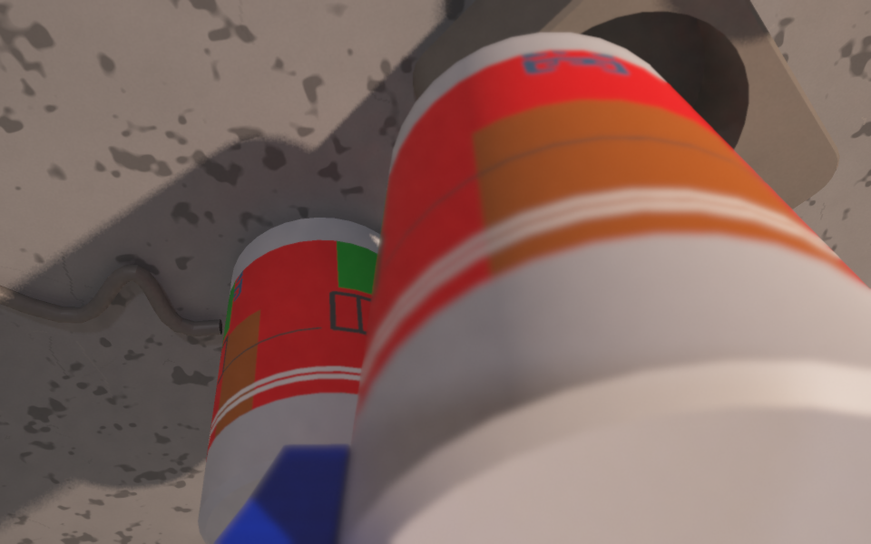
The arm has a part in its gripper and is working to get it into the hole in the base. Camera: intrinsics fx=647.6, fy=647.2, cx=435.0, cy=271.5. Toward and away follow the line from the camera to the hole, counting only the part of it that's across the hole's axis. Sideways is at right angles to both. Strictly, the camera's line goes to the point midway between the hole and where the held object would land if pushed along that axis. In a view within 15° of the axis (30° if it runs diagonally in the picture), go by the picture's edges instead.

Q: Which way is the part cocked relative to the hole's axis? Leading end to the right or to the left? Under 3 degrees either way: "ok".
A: ok
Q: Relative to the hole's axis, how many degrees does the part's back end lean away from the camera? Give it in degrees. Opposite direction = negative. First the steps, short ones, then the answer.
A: If it were straight, the part would be seen about 38° from end-on
It's seen about 27° from end-on
Its back end leans 38 - 27 = 11° nearer to the camera, so its leading end points further from the camera
Answer: -11
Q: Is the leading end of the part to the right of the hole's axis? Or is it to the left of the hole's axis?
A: left
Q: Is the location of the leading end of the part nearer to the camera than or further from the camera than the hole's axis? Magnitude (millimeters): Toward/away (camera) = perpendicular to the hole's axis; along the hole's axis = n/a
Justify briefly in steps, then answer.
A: Leading end at (537,183), hole at (623,139)
Gap along the axis ≈ 25.9 mm
Pushed straight in, it lands at (509,122)
Its miss has a component of 74.7 px nearer to the camera
Scale that way ≈ 3.41 px/mm
Offset = 74.7 / 3.41 = 21.9 mm
Answer: 21.9 mm nearer
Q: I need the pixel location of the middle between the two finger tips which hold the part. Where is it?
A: (622,482)
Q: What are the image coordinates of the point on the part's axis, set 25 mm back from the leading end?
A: (557,246)
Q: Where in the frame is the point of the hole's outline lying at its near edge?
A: (571,39)
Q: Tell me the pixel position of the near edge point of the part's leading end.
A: (464,67)
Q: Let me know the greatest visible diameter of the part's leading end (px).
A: 283
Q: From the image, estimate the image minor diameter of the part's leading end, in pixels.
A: 249
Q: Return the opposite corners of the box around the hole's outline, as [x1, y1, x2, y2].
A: [499, 12, 748, 239]
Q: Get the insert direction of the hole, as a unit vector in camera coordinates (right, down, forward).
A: [-0.14, -0.66, 0.74]
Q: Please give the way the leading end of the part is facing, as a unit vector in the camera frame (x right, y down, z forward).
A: [0.00, -0.55, 0.83]
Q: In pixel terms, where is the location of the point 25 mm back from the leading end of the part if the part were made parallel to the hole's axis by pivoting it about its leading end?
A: (574,262)
